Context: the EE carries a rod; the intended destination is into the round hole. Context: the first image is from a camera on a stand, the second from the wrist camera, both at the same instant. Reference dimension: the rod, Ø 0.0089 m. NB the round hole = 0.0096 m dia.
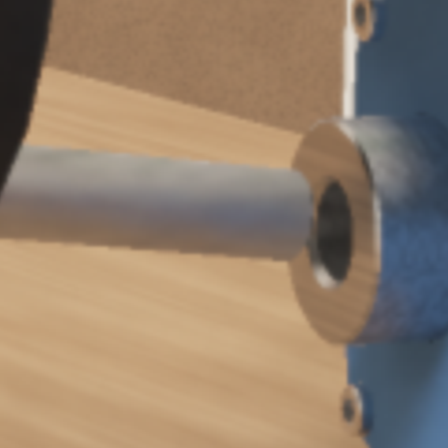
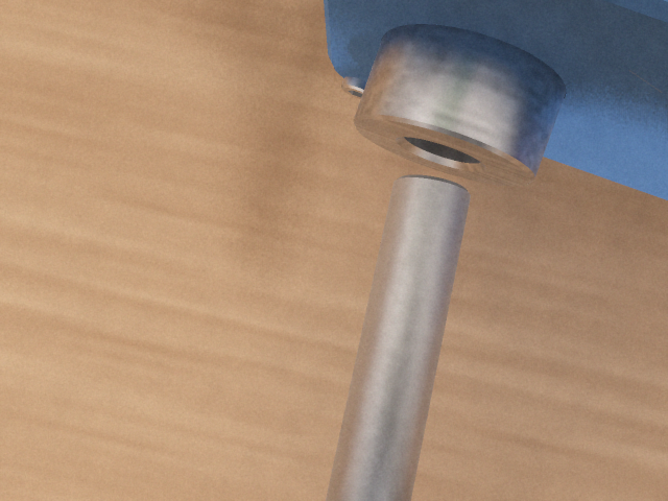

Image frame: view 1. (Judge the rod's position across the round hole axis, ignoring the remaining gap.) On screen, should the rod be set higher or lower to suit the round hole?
lower
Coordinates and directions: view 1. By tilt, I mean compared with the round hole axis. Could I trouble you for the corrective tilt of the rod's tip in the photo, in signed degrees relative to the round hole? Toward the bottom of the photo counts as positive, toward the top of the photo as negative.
-6°
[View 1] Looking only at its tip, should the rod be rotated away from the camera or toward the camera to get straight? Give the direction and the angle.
Toward the camera, 8°
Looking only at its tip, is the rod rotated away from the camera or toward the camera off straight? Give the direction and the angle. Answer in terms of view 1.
Away from the camera, 8°
